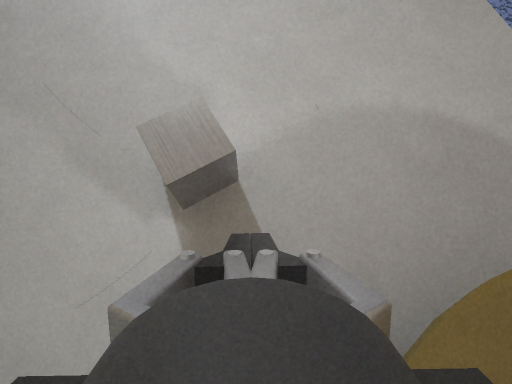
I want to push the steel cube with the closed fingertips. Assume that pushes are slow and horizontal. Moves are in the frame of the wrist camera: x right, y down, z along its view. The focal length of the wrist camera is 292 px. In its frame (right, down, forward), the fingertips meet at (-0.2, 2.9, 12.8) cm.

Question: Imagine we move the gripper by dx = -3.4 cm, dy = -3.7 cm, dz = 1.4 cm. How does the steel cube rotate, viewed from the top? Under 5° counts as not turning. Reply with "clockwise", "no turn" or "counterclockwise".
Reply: clockwise
